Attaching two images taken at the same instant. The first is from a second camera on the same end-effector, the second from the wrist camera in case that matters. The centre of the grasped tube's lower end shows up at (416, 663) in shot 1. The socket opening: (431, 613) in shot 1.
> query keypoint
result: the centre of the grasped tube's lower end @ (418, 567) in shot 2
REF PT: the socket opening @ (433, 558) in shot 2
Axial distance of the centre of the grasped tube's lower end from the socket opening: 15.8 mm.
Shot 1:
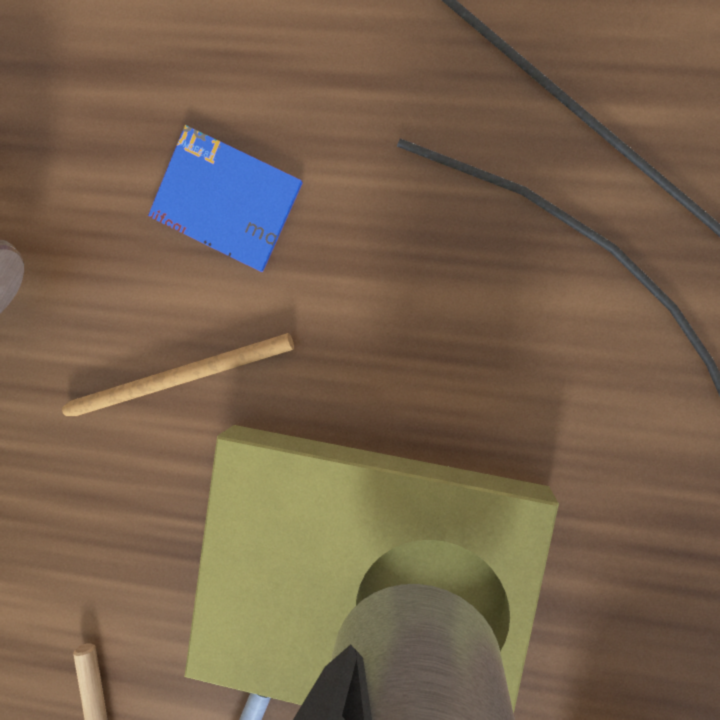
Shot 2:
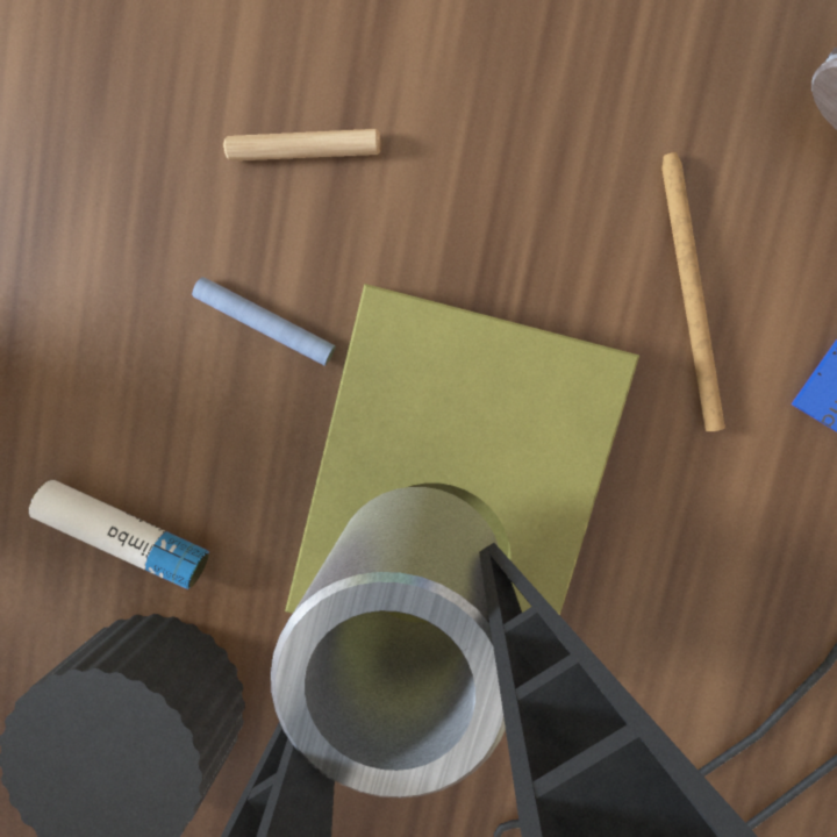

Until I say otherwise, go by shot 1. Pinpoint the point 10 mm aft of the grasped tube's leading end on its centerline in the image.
(415, 695)
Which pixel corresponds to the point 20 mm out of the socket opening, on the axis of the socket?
(430, 665)
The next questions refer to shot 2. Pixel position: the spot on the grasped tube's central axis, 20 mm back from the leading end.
(409, 607)
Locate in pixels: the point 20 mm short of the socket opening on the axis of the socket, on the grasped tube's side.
(427, 590)
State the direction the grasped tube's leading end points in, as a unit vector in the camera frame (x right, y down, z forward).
[0.09, -0.16, 0.98]
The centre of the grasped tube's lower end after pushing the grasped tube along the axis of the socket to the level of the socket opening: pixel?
(423, 544)
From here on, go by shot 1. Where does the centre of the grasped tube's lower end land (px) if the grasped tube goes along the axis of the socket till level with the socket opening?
(418, 623)
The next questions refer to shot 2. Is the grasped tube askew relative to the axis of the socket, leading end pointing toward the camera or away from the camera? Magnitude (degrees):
1 degree toward
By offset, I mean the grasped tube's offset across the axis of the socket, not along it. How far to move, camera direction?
2.8 mm away from the camera.
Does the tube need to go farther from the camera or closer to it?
Farther from the camera, by 2.8 mm.
